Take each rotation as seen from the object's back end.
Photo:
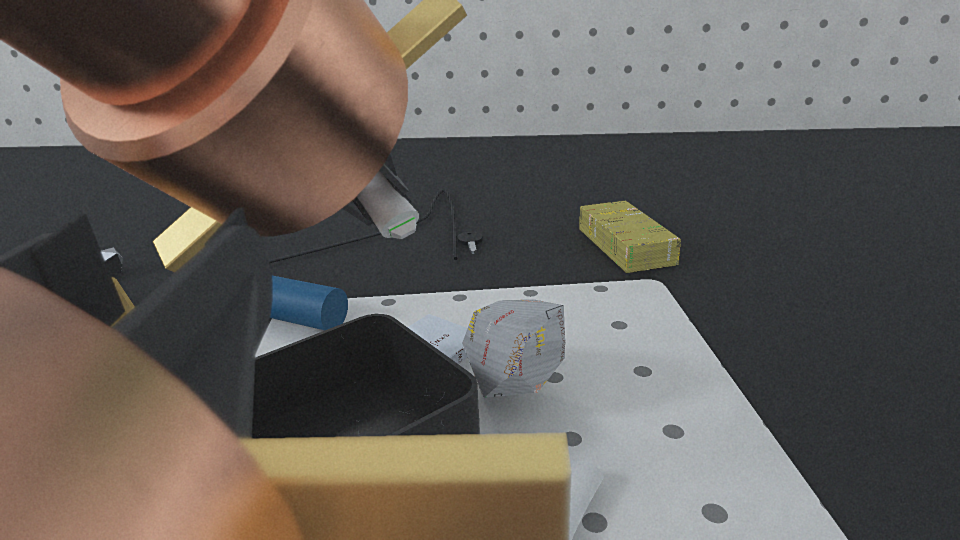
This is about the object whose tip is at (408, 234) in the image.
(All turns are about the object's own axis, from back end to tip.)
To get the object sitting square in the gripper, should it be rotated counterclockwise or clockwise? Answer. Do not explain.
Clockwise
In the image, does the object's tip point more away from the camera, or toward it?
Toward
